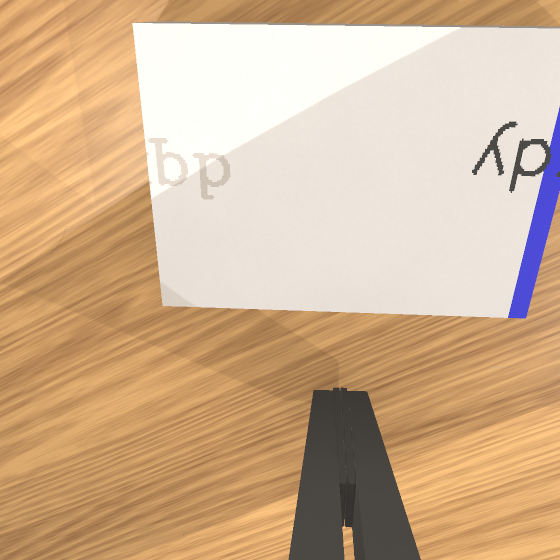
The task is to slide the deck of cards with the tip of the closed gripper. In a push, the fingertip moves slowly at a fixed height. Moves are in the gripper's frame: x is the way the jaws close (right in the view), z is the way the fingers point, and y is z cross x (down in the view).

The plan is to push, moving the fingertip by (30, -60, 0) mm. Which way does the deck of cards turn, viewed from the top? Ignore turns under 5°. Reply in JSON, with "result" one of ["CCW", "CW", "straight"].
{"result": "CCW"}

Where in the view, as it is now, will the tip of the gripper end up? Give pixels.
(485, 201)

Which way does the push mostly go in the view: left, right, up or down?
up
